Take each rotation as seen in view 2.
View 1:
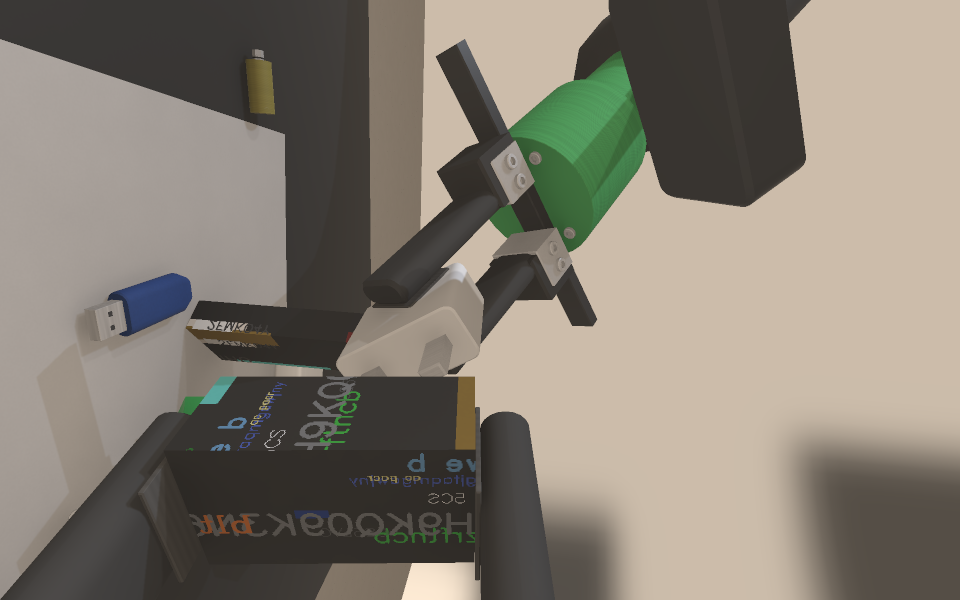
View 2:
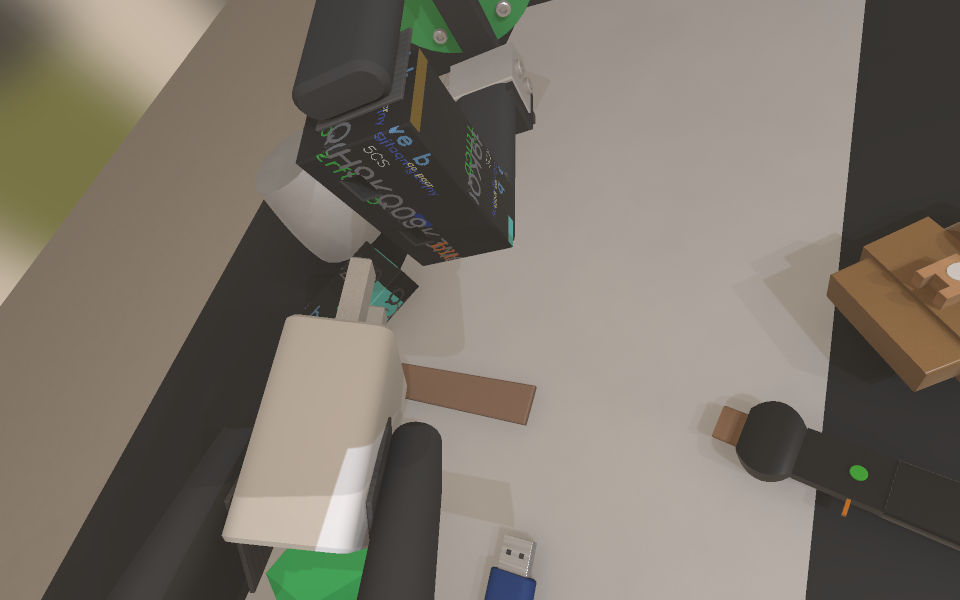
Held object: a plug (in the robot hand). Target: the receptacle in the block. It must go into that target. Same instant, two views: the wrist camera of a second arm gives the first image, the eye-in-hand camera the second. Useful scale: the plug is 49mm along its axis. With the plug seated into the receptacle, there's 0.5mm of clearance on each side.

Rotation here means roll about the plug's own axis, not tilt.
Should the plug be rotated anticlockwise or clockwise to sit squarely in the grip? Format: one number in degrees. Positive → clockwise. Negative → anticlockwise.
-2
